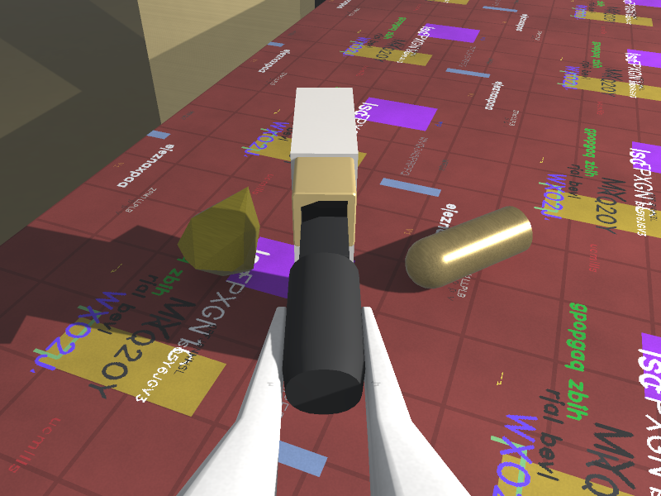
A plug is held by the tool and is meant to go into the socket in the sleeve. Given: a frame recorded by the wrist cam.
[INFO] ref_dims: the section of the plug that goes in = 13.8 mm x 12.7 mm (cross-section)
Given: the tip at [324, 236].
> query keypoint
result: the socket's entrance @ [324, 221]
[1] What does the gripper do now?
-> It's lined up and straight, so slide it straight in.

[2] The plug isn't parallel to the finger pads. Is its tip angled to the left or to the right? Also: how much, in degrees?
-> 0 degrees
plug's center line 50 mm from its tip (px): [323, 380]
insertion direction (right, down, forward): [-0.01, -0.63, 0.78]
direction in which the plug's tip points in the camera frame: [-0.01, -0.63, 0.78]
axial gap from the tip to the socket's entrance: 7 mm
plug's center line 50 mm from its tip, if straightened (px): [323, 380]
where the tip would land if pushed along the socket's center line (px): [324, 221]
